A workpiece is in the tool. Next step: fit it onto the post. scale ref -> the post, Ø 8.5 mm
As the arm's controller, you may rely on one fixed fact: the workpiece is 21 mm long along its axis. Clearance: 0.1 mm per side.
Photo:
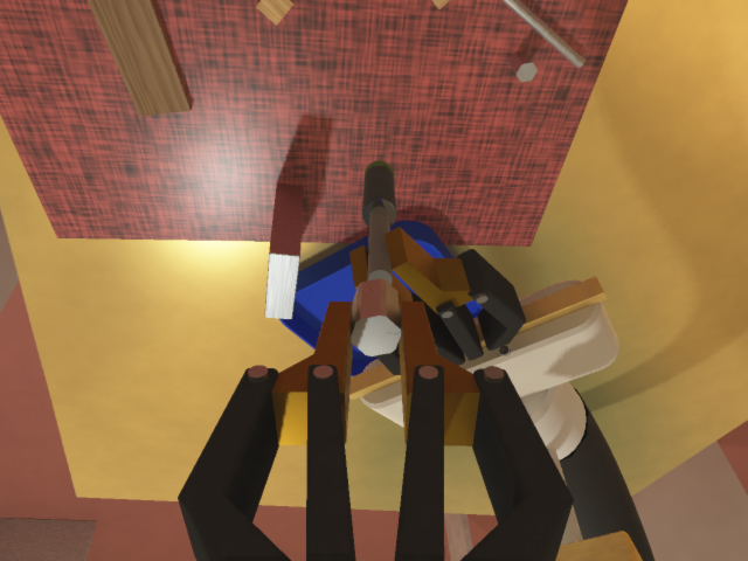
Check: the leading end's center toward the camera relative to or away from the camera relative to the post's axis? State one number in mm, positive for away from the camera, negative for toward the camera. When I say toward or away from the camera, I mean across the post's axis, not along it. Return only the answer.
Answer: -2
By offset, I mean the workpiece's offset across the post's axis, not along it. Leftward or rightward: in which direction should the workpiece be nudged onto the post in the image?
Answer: Rightward
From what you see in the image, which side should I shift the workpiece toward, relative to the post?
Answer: The right
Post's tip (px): (380, 280)
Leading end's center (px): (376, 297)
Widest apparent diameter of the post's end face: 25 px
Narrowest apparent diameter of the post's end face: 21 px
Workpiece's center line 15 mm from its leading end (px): (375, 325)
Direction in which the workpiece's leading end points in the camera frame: [0.01, -0.51, 0.86]
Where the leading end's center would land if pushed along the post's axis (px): (376, 274)
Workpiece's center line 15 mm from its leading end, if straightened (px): (375, 325)
